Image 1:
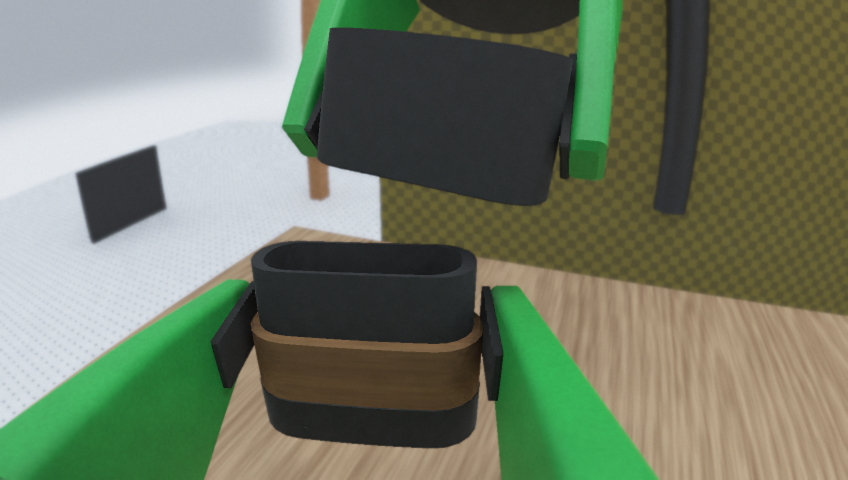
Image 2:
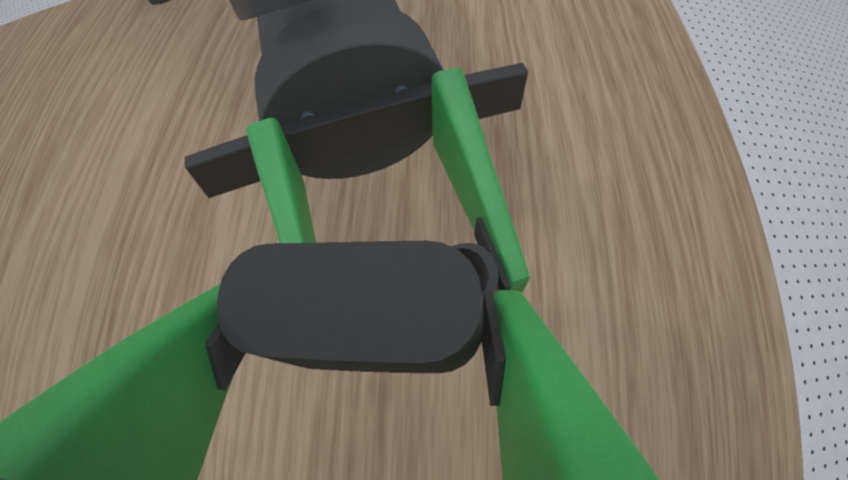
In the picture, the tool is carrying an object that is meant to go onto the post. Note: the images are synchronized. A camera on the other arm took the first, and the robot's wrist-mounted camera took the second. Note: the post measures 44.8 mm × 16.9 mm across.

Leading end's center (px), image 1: (428, 174)
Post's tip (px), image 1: (361, 257)
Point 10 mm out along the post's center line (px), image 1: (359, 207)
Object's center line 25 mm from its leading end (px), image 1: (445, 52)
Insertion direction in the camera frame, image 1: [-0.01, 0.95, 0.33]
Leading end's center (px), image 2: (374, 326)
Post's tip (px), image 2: (415, 287)
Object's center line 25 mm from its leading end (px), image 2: (342, 302)
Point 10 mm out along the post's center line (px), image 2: (414, 275)
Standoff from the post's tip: 14 mm
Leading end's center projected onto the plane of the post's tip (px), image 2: (380, 337)
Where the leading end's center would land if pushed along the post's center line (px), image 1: (427, 240)
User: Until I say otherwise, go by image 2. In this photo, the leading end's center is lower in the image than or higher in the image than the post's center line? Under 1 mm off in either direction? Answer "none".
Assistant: Lower
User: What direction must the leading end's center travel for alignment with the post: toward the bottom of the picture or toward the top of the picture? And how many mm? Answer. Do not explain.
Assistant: Up, 13 mm
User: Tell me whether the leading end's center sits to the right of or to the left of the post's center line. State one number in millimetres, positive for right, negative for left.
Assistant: -9
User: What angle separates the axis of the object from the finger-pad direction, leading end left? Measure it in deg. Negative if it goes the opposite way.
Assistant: -6.9
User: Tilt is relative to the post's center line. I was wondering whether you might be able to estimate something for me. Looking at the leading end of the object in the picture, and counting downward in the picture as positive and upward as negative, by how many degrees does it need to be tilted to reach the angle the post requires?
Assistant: +1.9°
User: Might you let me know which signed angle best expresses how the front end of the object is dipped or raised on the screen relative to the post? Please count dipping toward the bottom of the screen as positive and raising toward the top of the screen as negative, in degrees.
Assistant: -1.9°
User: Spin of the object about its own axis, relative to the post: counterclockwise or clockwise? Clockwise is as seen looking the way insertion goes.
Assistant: Clockwise
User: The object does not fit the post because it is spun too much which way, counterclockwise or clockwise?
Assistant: clockwise
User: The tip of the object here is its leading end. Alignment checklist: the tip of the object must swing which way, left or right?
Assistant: left
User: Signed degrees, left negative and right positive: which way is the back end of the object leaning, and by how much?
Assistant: -6.9°
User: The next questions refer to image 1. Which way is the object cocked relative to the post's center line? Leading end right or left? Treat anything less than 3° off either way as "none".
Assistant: Left
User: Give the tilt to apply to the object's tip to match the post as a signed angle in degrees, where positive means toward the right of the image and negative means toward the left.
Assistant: +7.1°
